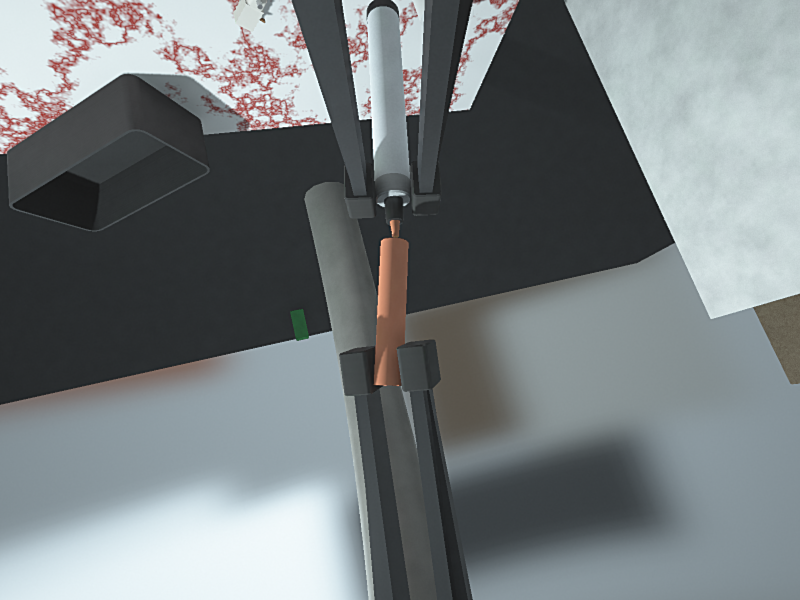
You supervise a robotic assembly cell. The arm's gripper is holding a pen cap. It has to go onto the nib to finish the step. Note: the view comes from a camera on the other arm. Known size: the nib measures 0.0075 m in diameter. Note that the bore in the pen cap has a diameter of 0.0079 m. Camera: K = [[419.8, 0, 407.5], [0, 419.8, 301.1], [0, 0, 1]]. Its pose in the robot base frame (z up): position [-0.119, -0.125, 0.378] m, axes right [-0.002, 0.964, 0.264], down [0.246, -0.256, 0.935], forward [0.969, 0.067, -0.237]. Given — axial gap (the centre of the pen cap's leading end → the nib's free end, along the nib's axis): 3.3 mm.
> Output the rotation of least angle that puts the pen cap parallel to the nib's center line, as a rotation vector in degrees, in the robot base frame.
[-6, -2, 0]
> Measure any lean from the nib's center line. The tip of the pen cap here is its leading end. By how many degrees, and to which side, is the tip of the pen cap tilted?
5.5° to the right
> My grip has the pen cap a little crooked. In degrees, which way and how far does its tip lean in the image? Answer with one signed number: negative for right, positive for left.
-5.5°
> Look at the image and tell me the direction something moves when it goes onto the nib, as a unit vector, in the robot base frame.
[0.00, 0.20, -0.98]
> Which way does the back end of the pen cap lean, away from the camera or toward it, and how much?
Away from the camera, 2.4 degrees.
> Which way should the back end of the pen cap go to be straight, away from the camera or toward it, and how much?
Toward the camera, 2.4 degrees.
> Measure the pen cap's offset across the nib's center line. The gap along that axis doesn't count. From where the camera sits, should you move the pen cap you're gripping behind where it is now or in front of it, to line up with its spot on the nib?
Behind
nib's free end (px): [395, 236]
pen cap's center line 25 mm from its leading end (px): [391, 308]
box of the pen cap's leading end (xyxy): [381, 237, 408, 246]
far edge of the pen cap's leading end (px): [395, 246]
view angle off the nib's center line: 66.9°
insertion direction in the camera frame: [-0.06, -0.97, 0.25]
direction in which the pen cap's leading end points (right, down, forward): [0.03, -0.98, 0.21]
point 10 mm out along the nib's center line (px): [397, 261]
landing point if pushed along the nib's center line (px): [394, 233]
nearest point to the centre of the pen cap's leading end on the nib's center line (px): [396, 244]
